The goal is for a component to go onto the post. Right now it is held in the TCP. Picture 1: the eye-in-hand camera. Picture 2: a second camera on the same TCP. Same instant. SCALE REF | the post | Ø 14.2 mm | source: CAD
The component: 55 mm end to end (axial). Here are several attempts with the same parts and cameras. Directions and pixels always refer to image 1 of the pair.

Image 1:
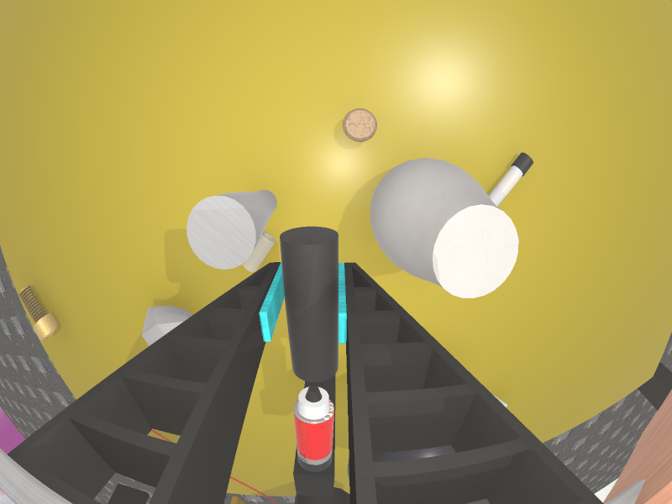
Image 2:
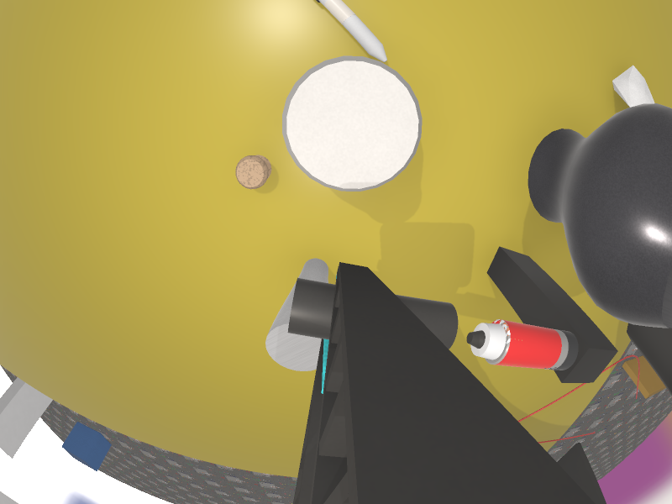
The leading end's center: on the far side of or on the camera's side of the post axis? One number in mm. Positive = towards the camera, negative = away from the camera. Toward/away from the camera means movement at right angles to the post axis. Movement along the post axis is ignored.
-2.9
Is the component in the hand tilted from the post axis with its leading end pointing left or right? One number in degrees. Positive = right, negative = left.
+2
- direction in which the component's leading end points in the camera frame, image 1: [0.00, 0.93, 0.37]

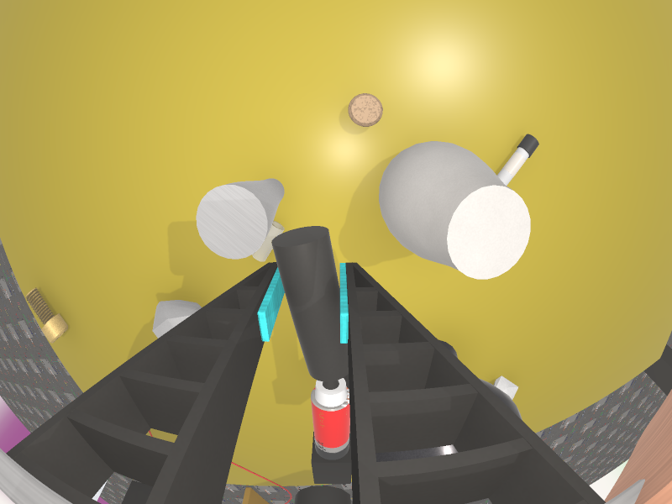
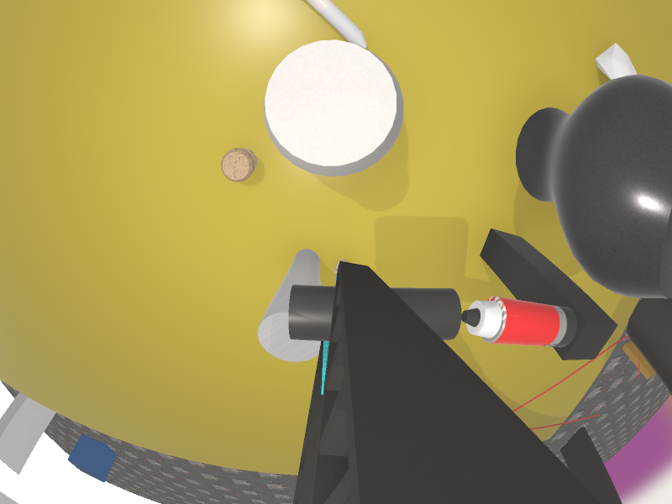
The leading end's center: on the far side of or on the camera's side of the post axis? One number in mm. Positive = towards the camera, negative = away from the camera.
+0.1
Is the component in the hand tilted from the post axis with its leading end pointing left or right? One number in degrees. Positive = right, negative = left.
+10
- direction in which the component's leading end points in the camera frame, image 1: [0.17, 0.92, 0.36]
